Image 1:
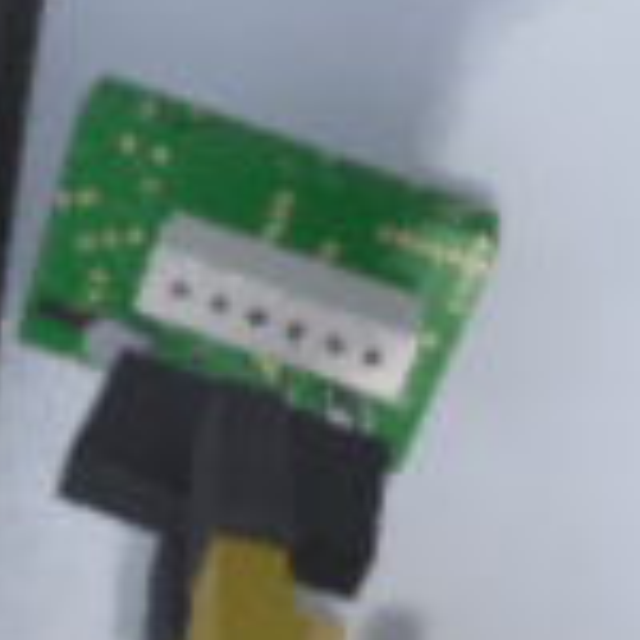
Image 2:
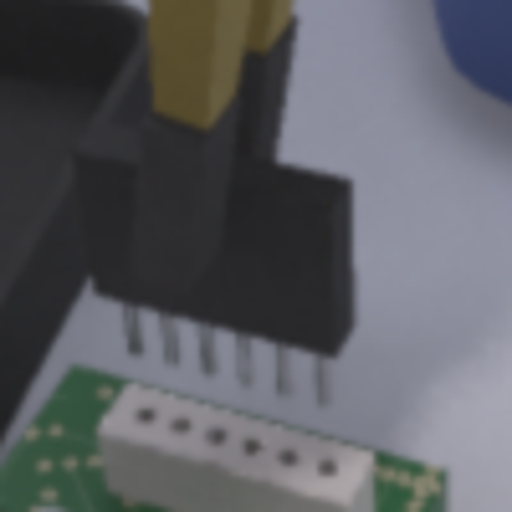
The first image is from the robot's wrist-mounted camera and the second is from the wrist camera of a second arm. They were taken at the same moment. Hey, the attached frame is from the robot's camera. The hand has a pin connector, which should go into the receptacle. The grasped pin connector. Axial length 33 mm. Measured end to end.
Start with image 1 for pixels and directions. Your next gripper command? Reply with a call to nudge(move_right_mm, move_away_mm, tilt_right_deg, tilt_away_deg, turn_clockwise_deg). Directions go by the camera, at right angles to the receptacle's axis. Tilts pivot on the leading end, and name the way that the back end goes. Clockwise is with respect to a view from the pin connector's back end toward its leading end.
nudge(0.1, 0.2, 0, 0, 0)
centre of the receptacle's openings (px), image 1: (276, 326)
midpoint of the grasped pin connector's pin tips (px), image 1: (263, 368)
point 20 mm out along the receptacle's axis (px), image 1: (253, 406)
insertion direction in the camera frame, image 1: [0.19, -0.29, 0.94]
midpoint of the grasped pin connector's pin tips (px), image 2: (229, 376)
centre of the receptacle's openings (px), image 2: (234, 440)
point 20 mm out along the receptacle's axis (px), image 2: (225, 326)
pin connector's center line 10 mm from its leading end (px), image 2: (223, 316)
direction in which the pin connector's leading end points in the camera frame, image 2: [0.06, 0.67, 0.74]
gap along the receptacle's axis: 11.3 mm
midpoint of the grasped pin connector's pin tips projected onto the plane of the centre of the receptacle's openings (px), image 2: (234, 439)
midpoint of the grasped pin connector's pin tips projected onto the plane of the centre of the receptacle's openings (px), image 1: (276, 324)
